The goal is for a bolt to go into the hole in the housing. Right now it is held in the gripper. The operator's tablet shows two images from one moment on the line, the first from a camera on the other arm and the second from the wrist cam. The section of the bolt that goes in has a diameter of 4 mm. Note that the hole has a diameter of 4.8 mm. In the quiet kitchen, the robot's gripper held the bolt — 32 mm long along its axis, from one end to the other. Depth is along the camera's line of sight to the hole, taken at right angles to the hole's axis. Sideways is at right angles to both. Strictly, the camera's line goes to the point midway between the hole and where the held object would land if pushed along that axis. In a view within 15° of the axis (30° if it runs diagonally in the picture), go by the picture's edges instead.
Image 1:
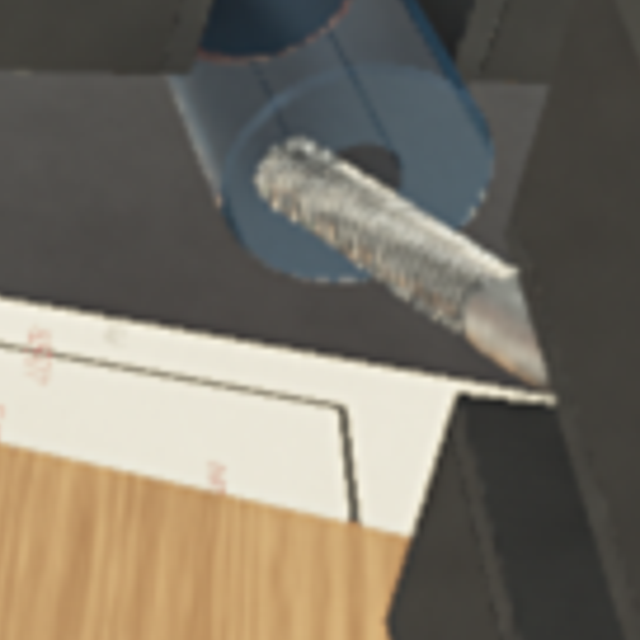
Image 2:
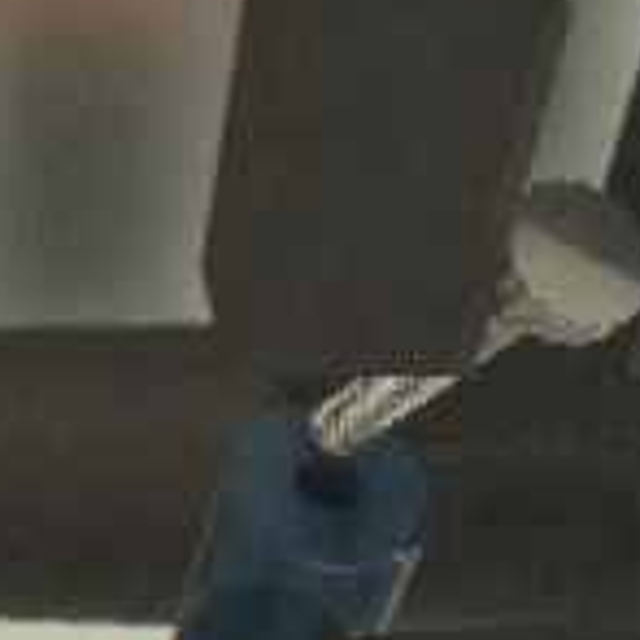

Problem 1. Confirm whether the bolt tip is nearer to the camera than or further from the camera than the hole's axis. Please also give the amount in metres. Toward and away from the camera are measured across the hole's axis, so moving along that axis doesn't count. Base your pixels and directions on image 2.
further, 0.0043 m

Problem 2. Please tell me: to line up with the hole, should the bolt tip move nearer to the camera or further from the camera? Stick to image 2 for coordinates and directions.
nearer

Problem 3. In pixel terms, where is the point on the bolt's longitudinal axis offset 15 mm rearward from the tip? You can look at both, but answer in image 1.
(471, 293)

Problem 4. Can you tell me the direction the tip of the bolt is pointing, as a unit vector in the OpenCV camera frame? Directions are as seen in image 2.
[-0.23, 0.39, 0.89]

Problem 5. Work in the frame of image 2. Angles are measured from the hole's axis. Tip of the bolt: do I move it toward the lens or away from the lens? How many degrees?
Toward the lens, 12°

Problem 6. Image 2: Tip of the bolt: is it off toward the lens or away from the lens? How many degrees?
Away from the lens, 12°

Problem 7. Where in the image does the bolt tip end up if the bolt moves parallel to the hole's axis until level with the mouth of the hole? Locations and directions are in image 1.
(283, 162)

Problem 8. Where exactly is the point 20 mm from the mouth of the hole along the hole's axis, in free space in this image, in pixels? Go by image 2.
(396, 295)

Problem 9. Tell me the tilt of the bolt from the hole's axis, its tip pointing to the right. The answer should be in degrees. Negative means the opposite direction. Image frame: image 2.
-18

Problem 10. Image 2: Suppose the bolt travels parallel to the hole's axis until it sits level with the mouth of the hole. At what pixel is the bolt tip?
(334, 435)

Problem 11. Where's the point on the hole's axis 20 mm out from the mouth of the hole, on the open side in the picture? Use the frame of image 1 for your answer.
(483, 433)

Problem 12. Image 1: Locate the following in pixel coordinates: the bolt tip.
(287, 171)

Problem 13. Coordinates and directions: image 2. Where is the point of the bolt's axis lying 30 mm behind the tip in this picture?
(565, 262)

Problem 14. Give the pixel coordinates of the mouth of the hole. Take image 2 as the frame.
(329, 483)

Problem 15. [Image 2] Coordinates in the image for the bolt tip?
(336, 429)

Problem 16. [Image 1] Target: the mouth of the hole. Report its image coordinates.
(358, 180)
